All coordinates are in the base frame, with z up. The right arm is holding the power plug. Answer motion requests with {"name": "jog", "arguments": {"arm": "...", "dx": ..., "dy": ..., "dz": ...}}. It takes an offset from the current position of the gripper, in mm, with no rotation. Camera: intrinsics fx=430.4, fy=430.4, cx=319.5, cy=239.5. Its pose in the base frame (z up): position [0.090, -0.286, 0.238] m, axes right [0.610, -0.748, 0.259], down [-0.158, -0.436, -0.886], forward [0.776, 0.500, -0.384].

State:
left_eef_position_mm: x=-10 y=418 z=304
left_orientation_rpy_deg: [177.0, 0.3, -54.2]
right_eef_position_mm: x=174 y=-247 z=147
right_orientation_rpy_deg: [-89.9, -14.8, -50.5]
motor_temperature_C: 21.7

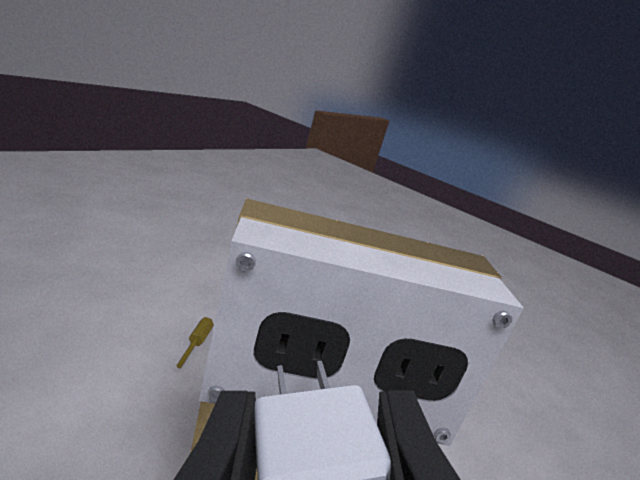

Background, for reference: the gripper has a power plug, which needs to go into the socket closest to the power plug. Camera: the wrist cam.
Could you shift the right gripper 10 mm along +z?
{"name": "jog", "arguments": {"arm": "right", "dx": 0, "dy": 0, "dz": 10}}
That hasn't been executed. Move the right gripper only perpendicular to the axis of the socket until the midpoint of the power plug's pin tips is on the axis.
{"name": "jog", "arguments": {"arm": "right", "dx": 0, "dy": 0, "dz": 2}}
